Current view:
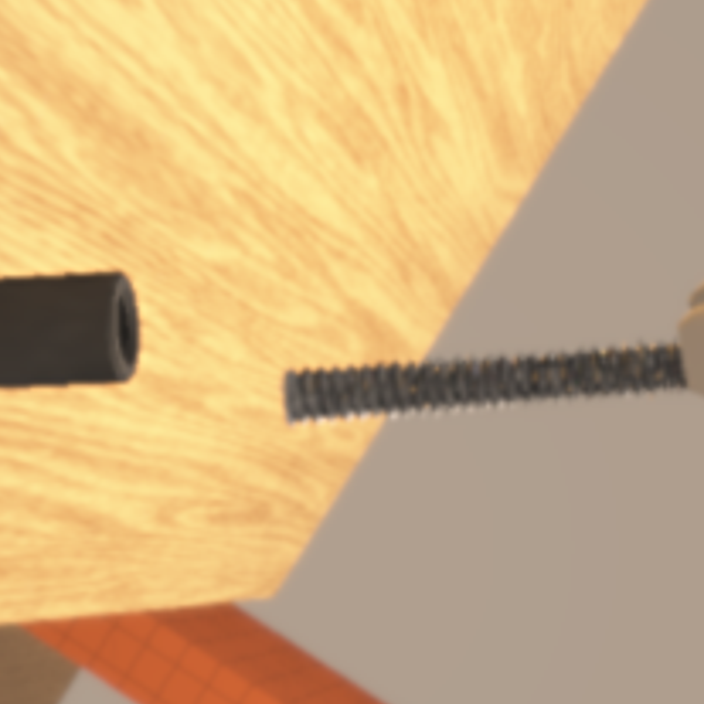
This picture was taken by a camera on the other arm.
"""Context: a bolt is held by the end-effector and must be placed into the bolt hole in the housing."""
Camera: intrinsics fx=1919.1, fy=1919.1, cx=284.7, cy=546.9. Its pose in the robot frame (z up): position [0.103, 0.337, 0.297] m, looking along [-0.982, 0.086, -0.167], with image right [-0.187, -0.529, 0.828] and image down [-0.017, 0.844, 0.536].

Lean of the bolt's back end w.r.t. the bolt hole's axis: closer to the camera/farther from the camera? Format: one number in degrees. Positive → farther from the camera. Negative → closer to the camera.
1
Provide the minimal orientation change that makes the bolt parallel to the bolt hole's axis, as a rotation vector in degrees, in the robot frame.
[-2, 1, 0]
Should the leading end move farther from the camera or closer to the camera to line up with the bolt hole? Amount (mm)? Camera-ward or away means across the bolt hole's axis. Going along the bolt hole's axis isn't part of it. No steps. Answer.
Farther, 9.3 mm
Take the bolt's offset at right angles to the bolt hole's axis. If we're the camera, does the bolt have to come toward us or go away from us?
away from us
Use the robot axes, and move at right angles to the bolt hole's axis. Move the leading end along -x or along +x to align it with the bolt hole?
-x
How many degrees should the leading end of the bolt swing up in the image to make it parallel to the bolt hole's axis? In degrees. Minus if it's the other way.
2
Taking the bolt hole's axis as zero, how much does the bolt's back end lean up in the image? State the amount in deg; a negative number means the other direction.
2
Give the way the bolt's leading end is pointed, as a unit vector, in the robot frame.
[0.01, 0.59, -0.81]
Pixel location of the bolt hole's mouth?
[127, 327]
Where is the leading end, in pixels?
[286, 397]
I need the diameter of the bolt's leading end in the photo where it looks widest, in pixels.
58 px
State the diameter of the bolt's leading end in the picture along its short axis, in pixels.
10 px
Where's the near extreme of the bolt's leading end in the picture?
[281, 398]
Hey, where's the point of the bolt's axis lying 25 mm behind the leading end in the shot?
[672, 366]
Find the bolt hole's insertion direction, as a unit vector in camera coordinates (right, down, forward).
[-0.98, 0.03, 0.19]
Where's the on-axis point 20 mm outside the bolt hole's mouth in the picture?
[404, 313]
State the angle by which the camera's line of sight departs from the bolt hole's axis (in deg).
75 deg
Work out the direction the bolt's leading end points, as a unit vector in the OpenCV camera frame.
[-0.98, 0.07, 0.17]
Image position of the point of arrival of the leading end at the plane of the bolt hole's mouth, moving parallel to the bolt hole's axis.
[95, 405]
